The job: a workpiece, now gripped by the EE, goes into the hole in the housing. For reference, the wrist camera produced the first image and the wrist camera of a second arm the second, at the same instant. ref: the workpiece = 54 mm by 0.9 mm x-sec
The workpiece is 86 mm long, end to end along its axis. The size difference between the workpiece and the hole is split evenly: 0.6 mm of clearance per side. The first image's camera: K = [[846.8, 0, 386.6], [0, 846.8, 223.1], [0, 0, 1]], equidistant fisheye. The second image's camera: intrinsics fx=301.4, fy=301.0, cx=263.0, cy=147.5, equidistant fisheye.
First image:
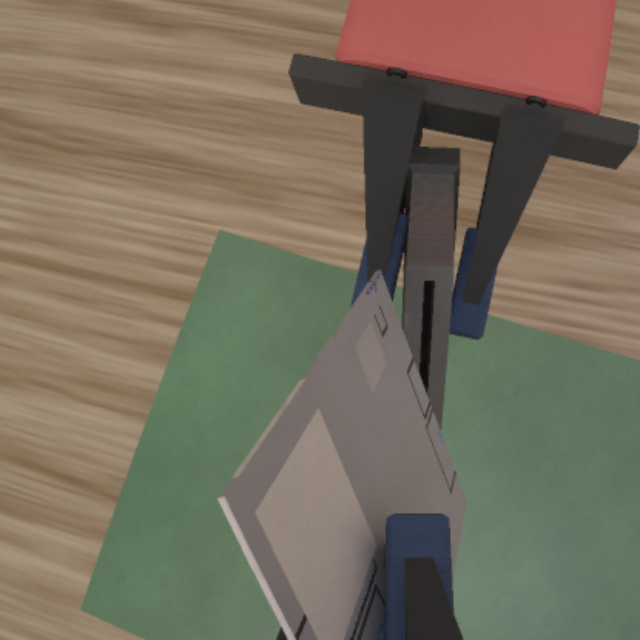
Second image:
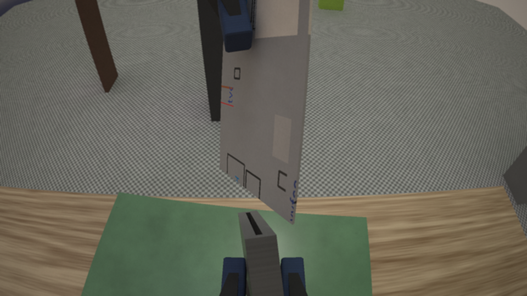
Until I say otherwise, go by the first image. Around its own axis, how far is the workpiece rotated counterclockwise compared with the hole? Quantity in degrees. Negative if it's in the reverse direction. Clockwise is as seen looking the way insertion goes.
+24
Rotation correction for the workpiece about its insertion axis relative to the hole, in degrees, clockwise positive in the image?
+24
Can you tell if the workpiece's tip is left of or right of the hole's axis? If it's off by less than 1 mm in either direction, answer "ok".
ok
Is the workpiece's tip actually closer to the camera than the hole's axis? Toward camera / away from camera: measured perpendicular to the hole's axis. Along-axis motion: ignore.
yes
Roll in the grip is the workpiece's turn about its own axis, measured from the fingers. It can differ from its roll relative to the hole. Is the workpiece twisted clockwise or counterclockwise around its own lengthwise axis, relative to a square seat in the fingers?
counterclockwise
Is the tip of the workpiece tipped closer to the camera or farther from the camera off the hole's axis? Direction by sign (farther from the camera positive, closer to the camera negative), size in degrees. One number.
+21
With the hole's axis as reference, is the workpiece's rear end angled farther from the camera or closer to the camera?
closer
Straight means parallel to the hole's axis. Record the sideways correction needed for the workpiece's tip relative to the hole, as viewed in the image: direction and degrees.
Left, 7°
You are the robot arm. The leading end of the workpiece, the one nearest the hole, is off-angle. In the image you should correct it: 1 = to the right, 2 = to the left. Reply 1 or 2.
2
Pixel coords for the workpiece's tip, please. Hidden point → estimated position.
[424, 392]
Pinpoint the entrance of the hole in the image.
[423, 378]
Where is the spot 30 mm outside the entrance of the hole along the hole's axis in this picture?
[419, 486]
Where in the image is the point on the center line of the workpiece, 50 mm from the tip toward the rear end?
[377, 526]
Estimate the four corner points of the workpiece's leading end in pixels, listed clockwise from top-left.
[378, 277], [383, 276], [465, 496], [461, 497]
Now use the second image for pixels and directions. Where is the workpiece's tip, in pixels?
[249, 191]
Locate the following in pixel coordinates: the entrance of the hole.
[252, 221]
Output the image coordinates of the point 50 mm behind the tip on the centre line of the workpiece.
[256, 50]
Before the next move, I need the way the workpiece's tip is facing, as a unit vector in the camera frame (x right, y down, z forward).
[-0.06, 0.96, 0.27]
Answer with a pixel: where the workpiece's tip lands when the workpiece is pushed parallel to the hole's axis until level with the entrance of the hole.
[253, 224]
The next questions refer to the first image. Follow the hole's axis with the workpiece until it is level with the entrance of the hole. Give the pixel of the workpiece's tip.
[425, 350]
